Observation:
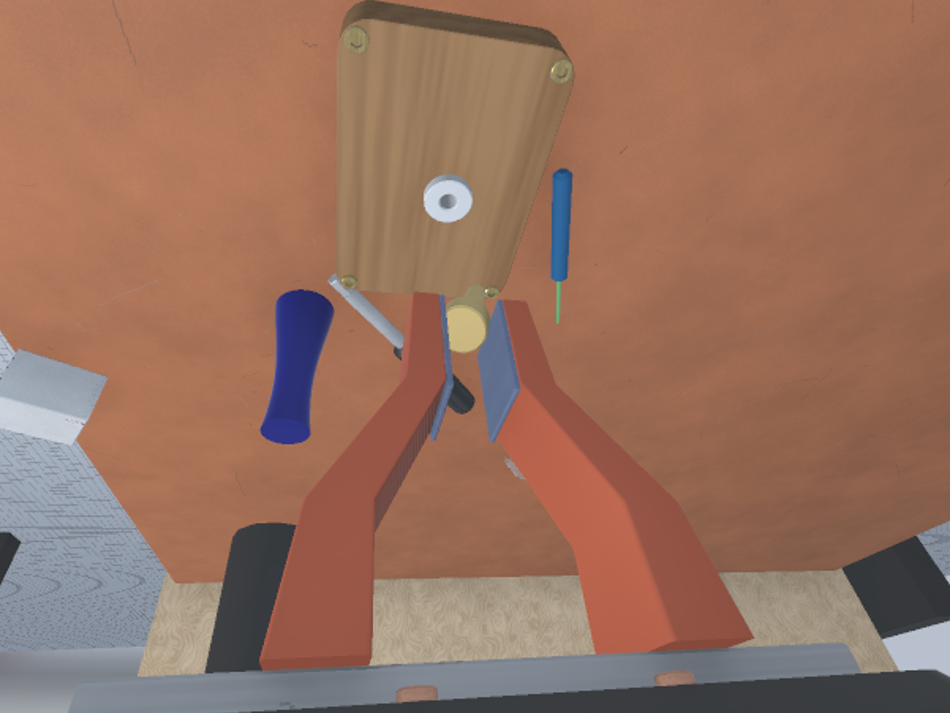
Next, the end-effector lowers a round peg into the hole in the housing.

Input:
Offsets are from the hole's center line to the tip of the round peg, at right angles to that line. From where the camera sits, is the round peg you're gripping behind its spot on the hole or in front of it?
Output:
Behind
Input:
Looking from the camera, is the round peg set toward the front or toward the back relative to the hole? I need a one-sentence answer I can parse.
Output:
It is set toward the back.
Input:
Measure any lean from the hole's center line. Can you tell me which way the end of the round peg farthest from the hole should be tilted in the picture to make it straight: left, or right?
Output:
Right
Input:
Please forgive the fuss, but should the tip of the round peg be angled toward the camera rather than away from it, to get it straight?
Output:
Yes
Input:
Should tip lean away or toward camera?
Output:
toward
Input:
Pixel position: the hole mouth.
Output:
[448, 202]
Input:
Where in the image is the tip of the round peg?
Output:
[476, 293]
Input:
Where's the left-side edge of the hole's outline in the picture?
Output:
[440, 204]
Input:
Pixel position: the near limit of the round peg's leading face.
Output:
[476, 284]
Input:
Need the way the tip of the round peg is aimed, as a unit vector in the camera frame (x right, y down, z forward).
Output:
[0.18, -0.37, 0.91]
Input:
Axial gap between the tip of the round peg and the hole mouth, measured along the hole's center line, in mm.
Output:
45.7 mm
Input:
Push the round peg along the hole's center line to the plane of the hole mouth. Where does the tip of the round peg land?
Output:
[462, 205]
